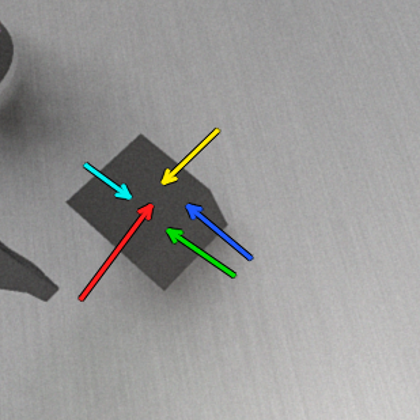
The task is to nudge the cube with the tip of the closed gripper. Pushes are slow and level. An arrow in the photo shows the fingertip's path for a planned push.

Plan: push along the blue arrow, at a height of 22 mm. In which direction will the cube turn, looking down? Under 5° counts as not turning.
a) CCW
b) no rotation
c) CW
a
